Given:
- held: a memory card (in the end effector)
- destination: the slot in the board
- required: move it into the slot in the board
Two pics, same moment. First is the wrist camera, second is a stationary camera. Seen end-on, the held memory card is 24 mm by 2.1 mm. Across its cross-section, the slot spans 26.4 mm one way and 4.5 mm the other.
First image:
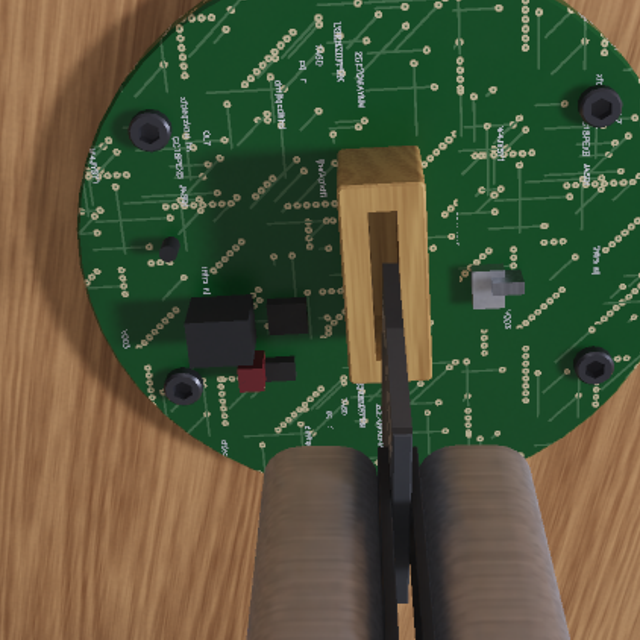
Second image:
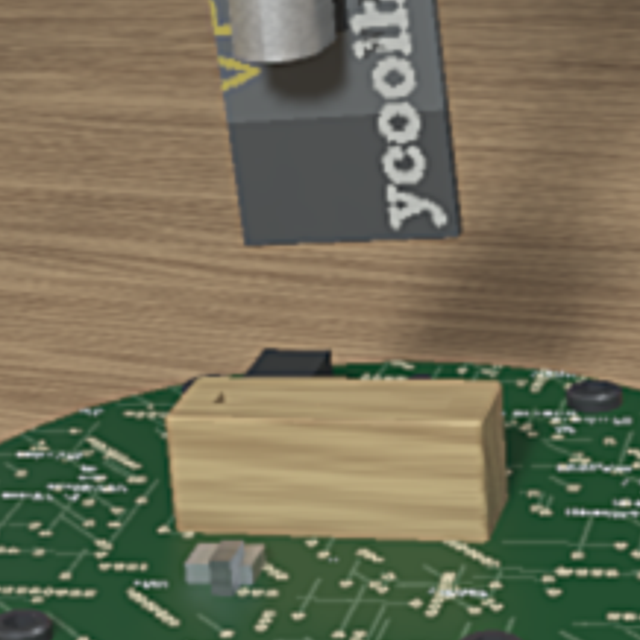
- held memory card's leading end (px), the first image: x=389, y=337
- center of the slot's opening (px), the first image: x=386, y=287
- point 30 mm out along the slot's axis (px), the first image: x=394, y=414
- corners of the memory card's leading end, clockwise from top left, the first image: x=382, y=262, x=398, y=262, x=395, y=407, x=380, y=407
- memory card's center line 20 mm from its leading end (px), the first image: x=395, y=443
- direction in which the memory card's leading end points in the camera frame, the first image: [-0.01, -0.37, 0.93]
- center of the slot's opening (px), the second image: x=332, y=398
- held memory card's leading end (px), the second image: x=352, y=240
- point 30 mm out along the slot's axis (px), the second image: x=312, y=136
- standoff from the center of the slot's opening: 18.3 mm
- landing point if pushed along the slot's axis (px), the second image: x=364, y=398
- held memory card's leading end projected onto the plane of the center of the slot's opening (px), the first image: x=384, y=267
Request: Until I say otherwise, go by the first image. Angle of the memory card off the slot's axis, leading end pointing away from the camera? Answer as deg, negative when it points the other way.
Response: -2.9
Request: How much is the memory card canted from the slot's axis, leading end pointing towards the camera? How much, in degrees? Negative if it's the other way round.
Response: 2.9
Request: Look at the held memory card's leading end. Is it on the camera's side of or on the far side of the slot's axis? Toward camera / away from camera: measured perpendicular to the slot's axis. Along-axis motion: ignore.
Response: camera's side
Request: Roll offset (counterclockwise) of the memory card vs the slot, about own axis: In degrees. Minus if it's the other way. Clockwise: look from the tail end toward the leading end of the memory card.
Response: -3.1
